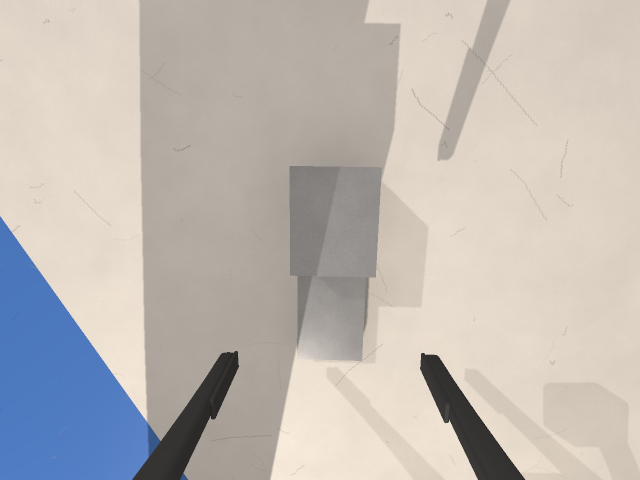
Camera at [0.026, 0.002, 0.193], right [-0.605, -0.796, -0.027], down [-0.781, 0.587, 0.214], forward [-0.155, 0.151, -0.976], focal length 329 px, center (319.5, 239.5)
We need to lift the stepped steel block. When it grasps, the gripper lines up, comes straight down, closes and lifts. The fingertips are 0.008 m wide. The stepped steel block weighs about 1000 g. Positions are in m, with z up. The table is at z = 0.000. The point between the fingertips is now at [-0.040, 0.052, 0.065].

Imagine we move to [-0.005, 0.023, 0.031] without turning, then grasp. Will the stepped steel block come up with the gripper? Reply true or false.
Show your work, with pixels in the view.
Open fingertips: [254, 242] and [411, 243]
Their height above the table: 0.031 m
Way in: clear.
The fingers overlap it by 0.019 m from their tips.
Width at the pads: 0.039 m
Once gripped, the pads press on it head-on.
Weight: about 1000 g
Center of mass: [332, 243], 0.003 m horizontally from the middle of where it's gripped
The pads can hold that.
Answer: true

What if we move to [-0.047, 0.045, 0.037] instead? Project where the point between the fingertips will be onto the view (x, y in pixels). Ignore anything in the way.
[347, 331]

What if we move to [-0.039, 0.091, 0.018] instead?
[275, 348]

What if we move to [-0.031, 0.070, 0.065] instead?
[282, 367]

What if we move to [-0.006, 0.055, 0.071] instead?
[271, 312]

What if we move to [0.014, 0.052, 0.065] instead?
[249, 264]

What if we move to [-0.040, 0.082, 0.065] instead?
[274, 395]
